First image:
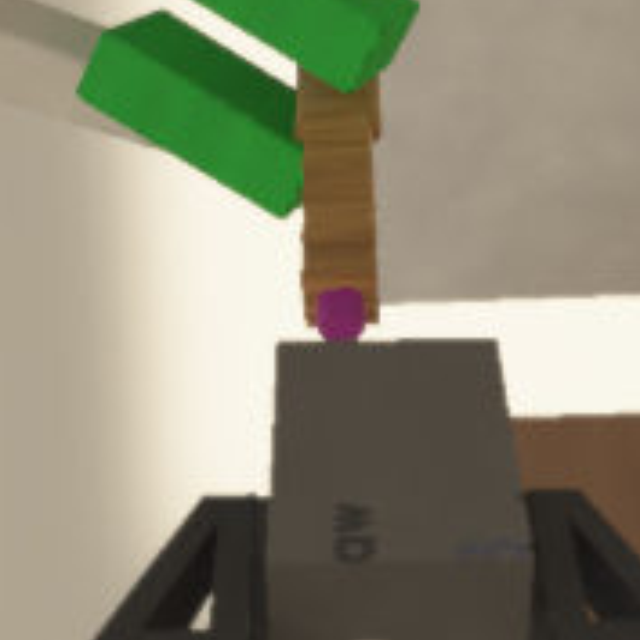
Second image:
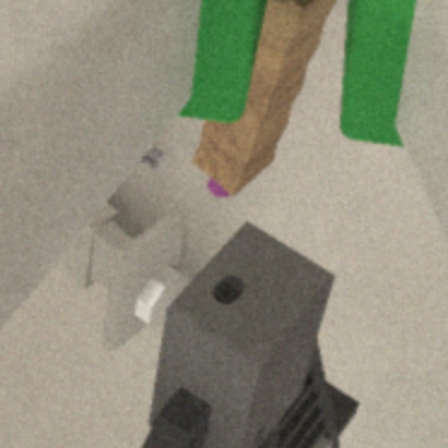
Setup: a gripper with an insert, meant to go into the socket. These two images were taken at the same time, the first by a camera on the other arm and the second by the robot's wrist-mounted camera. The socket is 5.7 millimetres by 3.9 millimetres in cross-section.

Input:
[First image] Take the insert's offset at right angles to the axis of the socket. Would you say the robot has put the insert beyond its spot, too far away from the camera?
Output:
Yes

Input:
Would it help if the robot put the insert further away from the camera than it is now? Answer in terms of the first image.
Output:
No

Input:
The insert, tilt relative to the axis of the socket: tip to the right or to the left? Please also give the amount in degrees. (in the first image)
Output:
0°

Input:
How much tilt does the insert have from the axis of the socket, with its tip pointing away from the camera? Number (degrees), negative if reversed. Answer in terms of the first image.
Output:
6

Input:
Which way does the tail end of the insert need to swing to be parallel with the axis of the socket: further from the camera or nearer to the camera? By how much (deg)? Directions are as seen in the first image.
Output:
further, 6°

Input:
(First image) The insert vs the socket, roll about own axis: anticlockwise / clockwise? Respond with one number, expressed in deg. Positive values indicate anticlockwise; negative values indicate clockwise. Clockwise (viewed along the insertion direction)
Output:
-4

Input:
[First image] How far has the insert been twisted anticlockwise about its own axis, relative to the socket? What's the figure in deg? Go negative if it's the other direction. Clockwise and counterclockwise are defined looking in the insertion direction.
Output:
-4

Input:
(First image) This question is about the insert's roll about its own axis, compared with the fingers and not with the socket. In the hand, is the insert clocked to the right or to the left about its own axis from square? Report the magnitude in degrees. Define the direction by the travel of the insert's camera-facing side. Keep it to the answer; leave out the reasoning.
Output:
left, 31°

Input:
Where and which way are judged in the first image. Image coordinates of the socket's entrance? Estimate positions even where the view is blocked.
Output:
(361, 430)

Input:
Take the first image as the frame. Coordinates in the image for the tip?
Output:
(341, 329)

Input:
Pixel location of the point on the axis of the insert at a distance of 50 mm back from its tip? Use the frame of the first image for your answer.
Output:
(338, 105)

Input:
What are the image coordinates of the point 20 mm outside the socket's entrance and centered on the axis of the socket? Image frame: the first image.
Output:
(358, 326)

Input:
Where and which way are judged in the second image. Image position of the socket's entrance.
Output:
(228, 289)

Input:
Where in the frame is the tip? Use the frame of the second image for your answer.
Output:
(224, 184)

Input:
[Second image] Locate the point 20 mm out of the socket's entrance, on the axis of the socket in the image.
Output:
(246, 207)

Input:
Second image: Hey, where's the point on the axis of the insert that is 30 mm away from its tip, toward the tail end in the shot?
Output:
(274, 44)

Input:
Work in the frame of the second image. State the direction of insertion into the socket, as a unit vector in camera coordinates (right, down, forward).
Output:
[-0.14, 0.73, 0.67]

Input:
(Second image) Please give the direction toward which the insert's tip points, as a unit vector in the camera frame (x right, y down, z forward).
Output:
[-0.23, 0.67, 0.70]

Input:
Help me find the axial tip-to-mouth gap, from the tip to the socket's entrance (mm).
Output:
24.4 mm

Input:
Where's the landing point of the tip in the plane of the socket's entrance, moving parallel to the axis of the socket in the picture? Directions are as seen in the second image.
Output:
(204, 287)

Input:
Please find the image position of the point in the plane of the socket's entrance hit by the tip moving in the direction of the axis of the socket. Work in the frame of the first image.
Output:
(343, 455)
